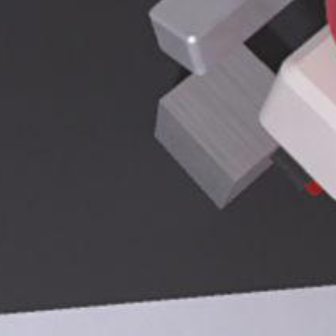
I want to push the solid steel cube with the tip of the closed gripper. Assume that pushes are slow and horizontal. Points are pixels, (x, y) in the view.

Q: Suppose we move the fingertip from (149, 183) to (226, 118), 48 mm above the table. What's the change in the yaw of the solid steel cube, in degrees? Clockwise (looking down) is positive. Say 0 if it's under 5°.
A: 0
